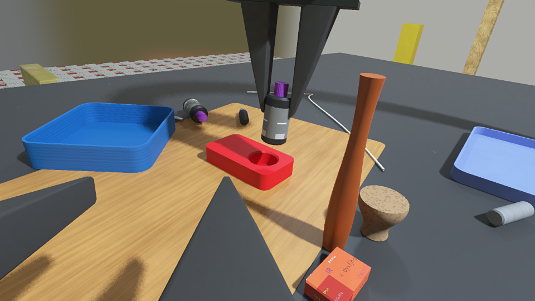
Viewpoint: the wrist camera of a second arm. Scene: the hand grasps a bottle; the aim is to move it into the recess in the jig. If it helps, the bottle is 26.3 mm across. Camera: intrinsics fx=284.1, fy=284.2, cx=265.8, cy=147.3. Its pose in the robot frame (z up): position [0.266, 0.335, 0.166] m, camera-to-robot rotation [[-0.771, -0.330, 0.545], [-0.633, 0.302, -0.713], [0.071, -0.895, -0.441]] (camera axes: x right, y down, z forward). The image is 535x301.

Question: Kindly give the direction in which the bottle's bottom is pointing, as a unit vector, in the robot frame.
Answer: [0.00, 0.10, -1.00]

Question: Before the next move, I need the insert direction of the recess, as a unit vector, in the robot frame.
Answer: [0.00, 0.00, -1.00]

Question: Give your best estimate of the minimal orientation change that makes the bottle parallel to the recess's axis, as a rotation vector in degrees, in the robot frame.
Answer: [-5, 0, 0]

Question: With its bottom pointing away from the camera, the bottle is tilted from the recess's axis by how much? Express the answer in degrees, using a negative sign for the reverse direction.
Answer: -4

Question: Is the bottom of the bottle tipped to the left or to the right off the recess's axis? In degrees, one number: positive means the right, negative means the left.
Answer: -3

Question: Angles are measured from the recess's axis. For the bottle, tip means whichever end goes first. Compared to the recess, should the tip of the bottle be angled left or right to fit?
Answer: Right.

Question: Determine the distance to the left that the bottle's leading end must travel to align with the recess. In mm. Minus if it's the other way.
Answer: +9.0

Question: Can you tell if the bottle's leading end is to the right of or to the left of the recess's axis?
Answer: Right

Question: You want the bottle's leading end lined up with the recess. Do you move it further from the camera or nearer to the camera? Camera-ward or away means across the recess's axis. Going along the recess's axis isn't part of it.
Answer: Further

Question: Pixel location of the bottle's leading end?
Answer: (273,141)

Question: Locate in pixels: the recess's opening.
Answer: (263,157)

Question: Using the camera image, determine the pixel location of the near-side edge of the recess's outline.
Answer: (262,165)

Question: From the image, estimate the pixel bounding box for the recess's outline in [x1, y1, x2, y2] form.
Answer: [249, 151, 277, 165]

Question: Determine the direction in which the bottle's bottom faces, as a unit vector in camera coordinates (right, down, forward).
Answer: [-0.13, 0.92, 0.37]

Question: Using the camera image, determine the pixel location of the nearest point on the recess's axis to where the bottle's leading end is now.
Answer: (265,137)
